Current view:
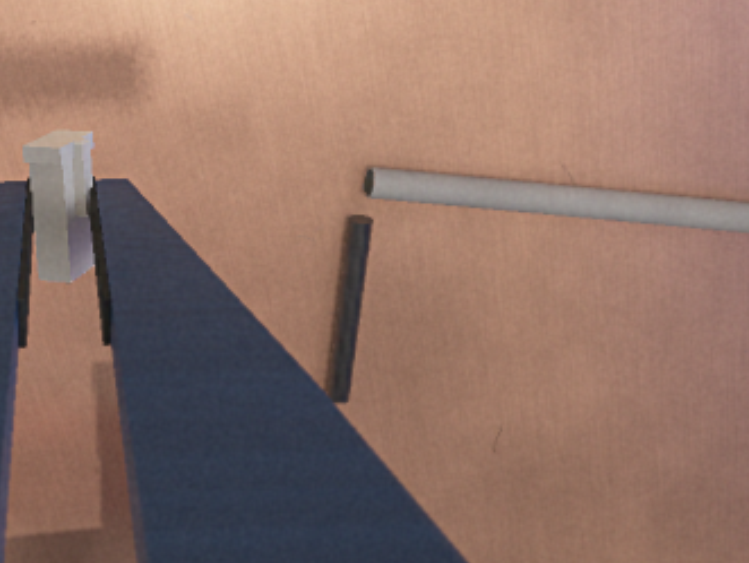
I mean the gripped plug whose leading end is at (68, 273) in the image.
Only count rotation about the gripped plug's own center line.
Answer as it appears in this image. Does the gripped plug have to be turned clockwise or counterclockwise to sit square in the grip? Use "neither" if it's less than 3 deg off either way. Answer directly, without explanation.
Counterclockwise
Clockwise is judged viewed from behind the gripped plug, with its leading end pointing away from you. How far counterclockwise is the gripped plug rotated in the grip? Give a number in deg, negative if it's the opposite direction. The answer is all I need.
-28
